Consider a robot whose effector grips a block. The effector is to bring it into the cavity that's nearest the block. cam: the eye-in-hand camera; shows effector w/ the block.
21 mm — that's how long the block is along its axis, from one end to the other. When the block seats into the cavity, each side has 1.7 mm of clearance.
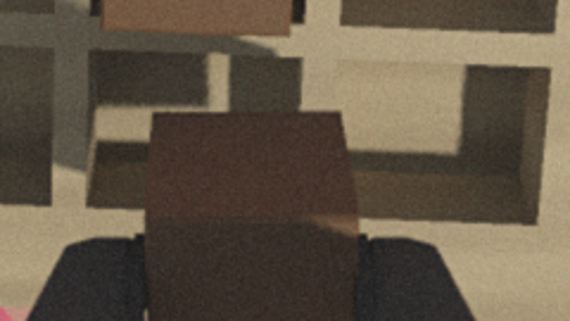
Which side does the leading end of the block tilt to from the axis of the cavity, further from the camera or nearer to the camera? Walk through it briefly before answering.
Leading end at [246, 175]
20 mm back along its center line: [251, 286]
If it were straight, that would be at [246, 276]
The difference has a component of 10.0 px further from the camera
At about 11.64 px/mm, that's 10.0 / 11.64 = 0.9 mm
Its back end leans asin(0.9 / 20) = 3° that way, so its leading end points nearer to the camera
Final answer: nearer

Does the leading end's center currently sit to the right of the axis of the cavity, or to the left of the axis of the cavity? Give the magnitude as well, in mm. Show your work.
Leading end at [246, 175], cavity at [193, 133]
Gap along the axis ≈ 9.1 mm
Pushed straight in, it lands at [246, 136]
Its miss has a component of 53.4 px to the right
Scale that way ≈ 10.59 px/mm
Offset = 53.4 / 10.59 = 5.0 mm
Final answer: right, 5.0 mm

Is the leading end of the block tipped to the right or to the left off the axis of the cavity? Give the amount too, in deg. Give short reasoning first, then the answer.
Leading end at [246, 175]
20 mm back along its center line: [251, 286]
If it were straight, that would be at [246, 276]
The difference has a component of 6.2 px to the right
At about 12.7 px/mm, that's 6.2 / 12.7 = 0.5 mm
Its back end leans asin(0.5 / 20) = 1° that way, so its leading end points to the left
Final answer: left, 1°

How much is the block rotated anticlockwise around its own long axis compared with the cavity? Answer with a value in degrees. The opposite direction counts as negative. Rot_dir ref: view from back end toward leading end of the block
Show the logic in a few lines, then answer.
Across its leading end, its midline runs from [157, 175] to [334, 174]
Matched to the cavity, that would run from [157, 172] to [334, 177]
So it's rolled about 2° anticlockwise
Final answer: +2
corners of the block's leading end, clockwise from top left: [156, 114], [335, 112], [334, 234], [158, 235]
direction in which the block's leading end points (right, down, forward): [-0.02, -0.29, 0.96]
